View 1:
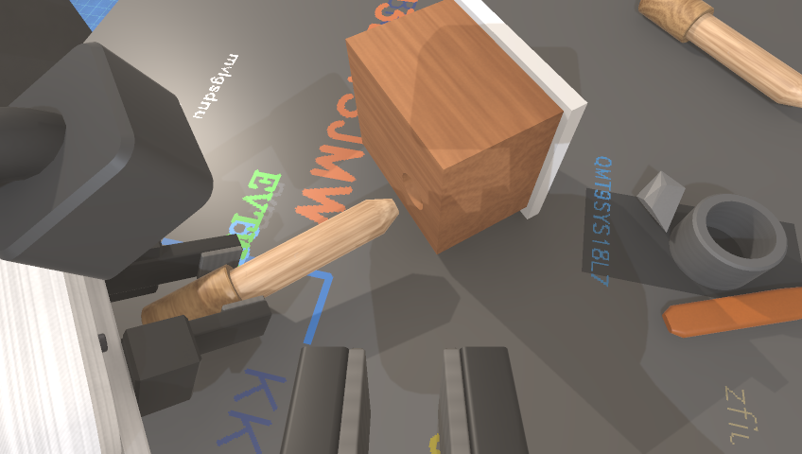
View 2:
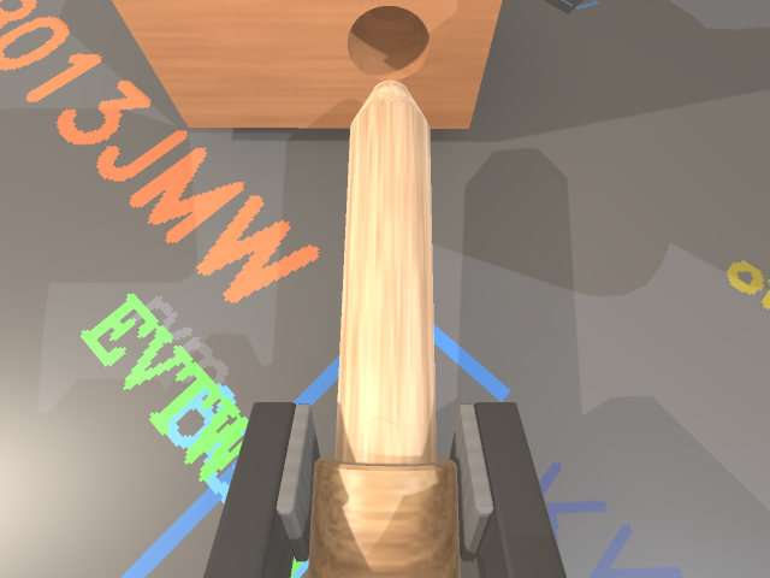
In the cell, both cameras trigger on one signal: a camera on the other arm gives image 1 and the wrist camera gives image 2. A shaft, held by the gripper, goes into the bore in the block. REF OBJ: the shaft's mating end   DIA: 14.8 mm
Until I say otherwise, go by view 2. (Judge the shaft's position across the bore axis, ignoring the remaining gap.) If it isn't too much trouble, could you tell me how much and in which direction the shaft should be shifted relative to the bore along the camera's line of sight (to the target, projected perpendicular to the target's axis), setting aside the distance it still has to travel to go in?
4 mm toward the camera

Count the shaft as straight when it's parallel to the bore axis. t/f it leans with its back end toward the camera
false
